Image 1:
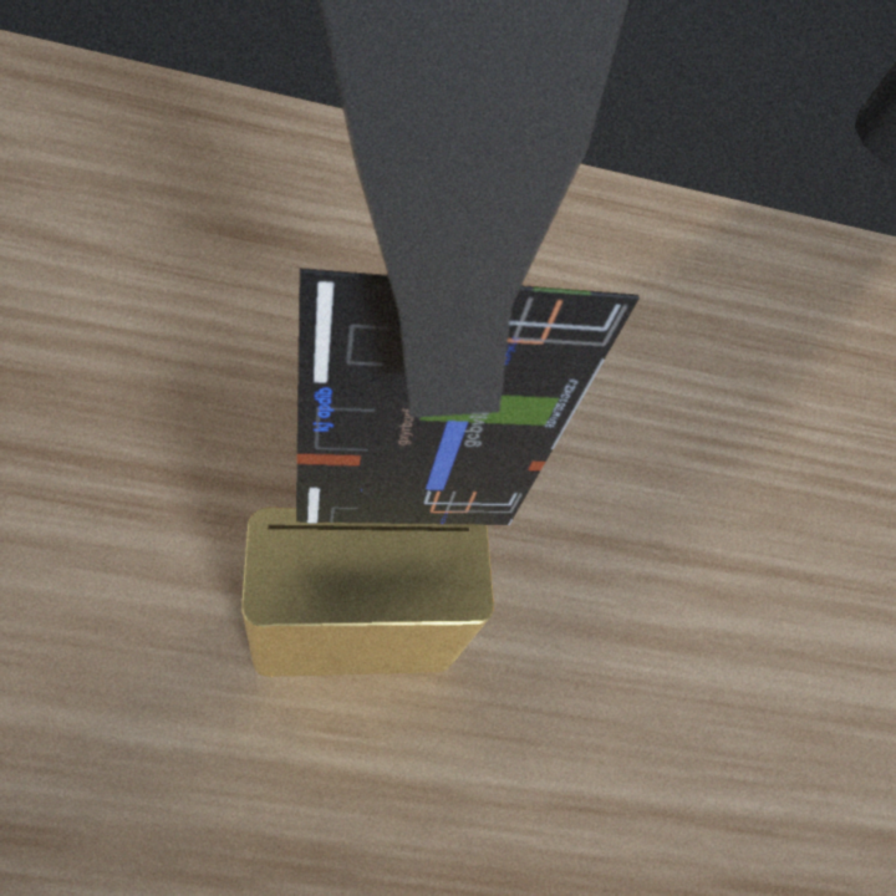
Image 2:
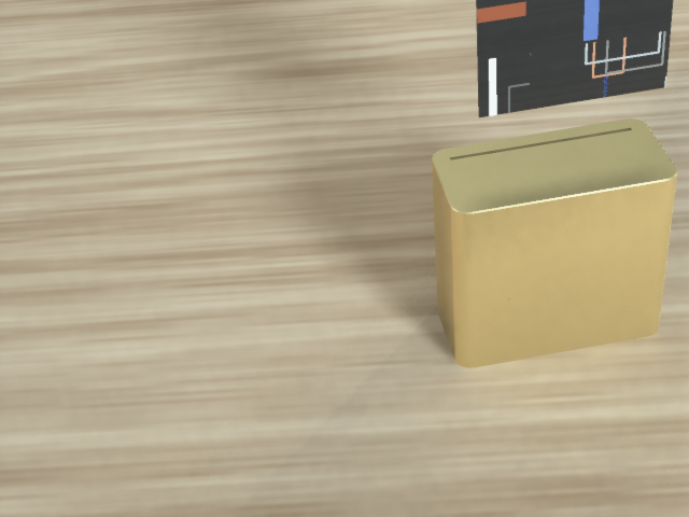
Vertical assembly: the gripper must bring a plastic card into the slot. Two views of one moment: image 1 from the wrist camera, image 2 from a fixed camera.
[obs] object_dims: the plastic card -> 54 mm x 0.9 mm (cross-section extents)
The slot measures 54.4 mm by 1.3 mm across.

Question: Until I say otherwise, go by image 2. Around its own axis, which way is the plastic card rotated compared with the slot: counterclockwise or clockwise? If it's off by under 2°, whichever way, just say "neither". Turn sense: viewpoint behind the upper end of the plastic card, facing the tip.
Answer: neither
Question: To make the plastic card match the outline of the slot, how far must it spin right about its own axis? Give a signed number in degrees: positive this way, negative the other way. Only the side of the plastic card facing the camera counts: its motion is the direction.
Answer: 0
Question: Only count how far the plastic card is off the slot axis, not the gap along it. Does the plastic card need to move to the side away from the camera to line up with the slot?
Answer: Yes
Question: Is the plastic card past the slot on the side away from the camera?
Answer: No
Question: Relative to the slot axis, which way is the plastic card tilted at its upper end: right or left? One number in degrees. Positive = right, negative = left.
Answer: -1
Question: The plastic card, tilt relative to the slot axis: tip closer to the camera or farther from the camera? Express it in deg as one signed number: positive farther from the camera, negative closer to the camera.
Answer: -3
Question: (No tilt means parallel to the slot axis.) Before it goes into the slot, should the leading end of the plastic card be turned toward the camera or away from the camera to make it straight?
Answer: away
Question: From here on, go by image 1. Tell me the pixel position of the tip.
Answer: (405, 522)
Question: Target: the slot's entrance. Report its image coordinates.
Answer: (371, 528)
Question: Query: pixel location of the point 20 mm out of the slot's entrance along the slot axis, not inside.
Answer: (378, 497)
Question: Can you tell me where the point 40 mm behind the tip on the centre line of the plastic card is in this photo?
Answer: (430, 438)
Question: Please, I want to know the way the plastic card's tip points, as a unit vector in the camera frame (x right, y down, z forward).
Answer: [-0.18, 0.52, 0.83]
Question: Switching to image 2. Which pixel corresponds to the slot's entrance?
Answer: (541, 143)
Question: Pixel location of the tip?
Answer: (572, 102)
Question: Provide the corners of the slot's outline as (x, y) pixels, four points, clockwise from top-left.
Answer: (452, 157), (627, 128), (628, 130), (454, 159)
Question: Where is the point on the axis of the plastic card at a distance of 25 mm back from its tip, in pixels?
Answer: (575, 20)
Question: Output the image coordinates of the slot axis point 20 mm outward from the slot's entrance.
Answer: (542, 84)
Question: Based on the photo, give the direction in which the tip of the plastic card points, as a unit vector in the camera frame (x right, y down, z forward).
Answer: [0.09, 0.80, 0.60]
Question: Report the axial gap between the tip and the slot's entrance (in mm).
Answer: 15.9 mm
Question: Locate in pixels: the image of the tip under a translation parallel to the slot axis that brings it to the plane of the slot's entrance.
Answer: (570, 149)
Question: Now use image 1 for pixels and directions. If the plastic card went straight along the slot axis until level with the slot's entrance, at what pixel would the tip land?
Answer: (398, 545)
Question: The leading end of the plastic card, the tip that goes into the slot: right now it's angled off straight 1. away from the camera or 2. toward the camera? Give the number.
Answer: 2
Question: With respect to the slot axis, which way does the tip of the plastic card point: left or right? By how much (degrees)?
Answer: Right, 1°
